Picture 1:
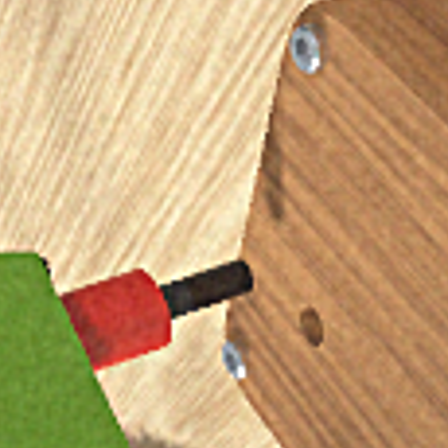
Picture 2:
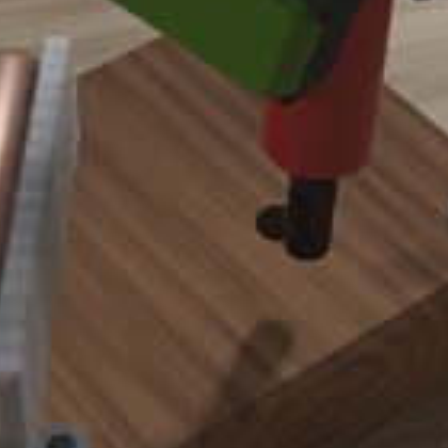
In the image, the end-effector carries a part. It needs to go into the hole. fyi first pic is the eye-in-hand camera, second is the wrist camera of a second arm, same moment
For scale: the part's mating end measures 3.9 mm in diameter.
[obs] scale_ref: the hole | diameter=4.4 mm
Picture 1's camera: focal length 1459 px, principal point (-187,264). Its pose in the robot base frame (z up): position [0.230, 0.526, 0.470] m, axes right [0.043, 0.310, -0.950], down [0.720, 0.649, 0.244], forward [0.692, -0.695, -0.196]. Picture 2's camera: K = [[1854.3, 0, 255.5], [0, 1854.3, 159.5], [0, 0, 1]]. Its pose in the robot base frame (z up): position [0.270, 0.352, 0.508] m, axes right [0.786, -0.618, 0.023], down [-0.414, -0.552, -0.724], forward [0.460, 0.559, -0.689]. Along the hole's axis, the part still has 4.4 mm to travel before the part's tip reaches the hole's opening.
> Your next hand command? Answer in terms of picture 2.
Swing the part's tail end 2° left and 3° closer to the camera, pivoting on its tip. Move the part 2.4 mm left and 6.9 mm farther from the camera. Then push it straight in.
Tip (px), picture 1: (244,275)
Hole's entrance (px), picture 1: (310,325)
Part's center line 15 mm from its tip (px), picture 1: (118,318)
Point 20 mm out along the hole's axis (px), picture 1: (140,374)
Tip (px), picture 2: (306,246)
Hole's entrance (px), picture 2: (279,222)
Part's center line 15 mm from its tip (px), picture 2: (321,105)
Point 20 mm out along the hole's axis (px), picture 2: (287,48)
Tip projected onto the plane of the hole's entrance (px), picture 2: (304,282)
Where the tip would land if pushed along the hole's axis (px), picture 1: (281,265)
